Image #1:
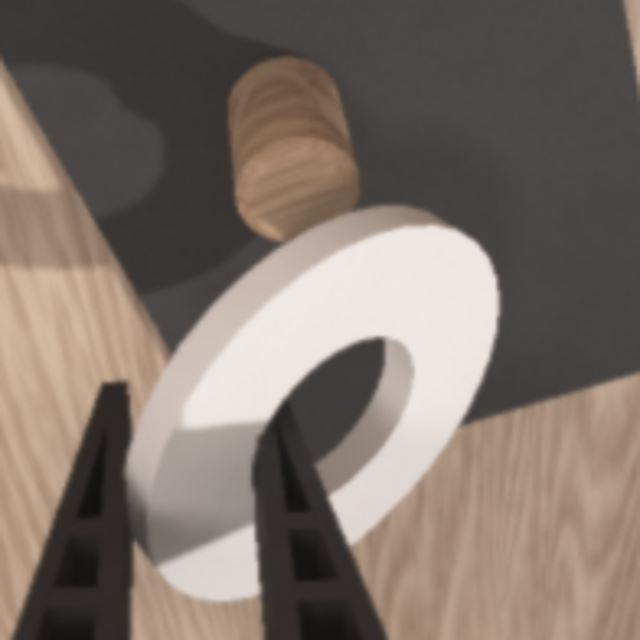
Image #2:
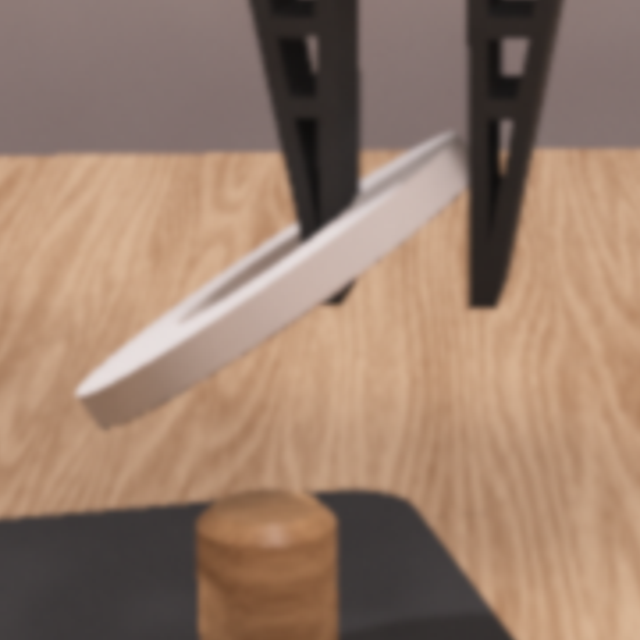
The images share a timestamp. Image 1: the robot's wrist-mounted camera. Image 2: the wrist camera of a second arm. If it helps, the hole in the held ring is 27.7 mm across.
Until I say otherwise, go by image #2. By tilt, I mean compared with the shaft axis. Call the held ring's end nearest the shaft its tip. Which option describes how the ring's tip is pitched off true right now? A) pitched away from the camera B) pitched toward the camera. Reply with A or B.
B
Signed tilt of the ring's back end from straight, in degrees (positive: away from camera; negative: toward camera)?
+9°
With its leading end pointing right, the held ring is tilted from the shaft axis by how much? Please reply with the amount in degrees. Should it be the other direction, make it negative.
33
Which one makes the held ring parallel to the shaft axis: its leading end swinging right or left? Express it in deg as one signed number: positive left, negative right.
33
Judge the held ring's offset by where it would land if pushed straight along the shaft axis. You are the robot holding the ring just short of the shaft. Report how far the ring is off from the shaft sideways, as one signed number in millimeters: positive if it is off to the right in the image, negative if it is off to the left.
+3.5 mm
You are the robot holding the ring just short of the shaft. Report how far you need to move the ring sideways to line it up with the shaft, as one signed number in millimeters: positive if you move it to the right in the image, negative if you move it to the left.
-3.5 mm
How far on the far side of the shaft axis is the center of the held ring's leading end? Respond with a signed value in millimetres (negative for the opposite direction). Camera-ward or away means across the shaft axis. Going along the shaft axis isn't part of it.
17.4
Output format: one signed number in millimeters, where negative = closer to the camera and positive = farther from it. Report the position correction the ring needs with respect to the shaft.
-17.4
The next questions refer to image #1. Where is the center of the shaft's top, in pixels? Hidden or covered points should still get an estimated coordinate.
[299, 199]
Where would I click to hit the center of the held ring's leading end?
[308, 402]
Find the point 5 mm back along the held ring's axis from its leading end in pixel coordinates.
[332, 424]
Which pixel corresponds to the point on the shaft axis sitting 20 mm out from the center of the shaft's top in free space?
[314, 287]
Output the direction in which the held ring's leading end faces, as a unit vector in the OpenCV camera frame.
[-0.57, -0.54, 0.62]
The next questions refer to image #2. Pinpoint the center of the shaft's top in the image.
[265, 506]
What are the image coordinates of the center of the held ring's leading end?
[289, 298]
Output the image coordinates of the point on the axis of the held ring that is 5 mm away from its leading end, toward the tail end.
[266, 265]
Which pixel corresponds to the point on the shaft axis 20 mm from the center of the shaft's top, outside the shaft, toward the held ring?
[261, 351]
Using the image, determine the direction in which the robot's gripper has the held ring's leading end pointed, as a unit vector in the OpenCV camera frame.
[0.57, 0.82, 0.09]
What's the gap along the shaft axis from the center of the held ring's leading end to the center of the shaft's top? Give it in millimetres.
22.0 mm
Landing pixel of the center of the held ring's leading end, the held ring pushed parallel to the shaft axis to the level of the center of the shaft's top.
[292, 461]
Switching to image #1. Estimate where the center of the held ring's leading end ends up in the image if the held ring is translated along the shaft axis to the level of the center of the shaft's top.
[293, 300]
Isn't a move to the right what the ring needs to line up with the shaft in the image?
Yes
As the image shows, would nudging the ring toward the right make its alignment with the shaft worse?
No
